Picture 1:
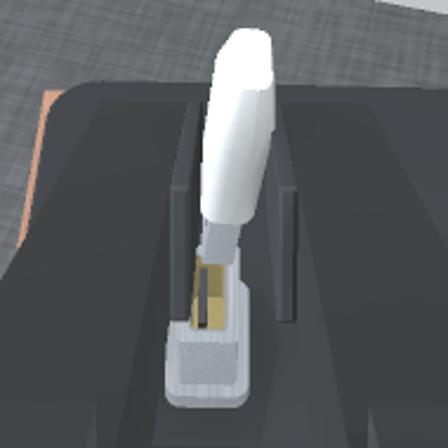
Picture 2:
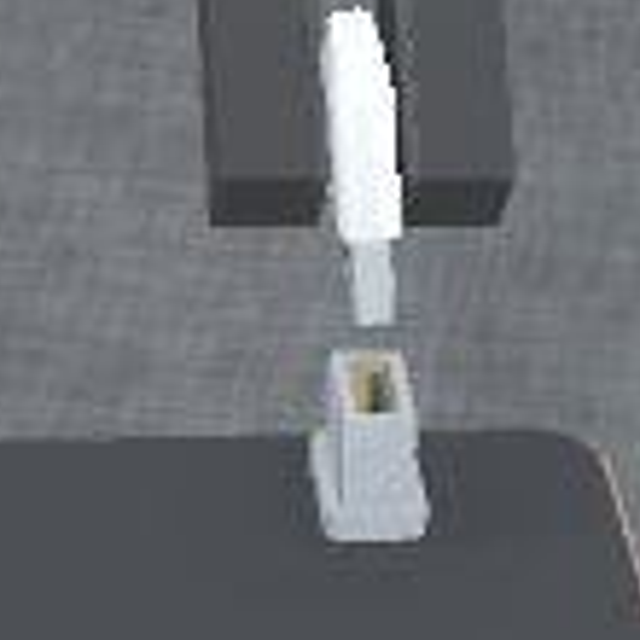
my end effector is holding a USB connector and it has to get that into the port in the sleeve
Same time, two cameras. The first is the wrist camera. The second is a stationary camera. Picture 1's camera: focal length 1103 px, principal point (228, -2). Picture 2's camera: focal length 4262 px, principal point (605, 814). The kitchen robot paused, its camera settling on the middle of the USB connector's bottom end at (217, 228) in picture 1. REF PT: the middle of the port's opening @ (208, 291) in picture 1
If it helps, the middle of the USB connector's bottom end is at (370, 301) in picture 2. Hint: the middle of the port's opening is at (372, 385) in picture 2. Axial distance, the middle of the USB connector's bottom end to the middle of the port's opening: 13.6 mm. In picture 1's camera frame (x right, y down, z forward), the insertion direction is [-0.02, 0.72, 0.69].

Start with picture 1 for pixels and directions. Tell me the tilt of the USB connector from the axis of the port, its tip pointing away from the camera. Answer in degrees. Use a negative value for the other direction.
1.1

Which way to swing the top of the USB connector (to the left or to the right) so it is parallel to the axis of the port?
Left

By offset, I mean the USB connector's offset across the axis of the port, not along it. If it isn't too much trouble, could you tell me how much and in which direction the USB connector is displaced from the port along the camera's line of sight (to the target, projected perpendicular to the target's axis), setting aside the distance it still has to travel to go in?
2.1 mm away from the camera

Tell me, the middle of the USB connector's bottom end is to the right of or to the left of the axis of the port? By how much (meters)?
0.0011 m right

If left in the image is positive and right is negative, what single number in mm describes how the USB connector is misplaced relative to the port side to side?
-1.1 mm
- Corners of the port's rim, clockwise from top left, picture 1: (193, 256), (225, 256), (224, 329), (190, 329)
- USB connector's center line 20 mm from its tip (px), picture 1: (234, 144)
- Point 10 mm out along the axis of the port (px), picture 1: (209, 255)
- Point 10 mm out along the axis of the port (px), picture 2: (376, 317)
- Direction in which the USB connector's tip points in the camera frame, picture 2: [0.02, 0.80, 0.60]
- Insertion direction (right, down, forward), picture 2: [-0.08, 0.79, 0.60]
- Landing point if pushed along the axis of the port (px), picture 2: (366, 394)
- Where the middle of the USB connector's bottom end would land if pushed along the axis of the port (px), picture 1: (216, 280)
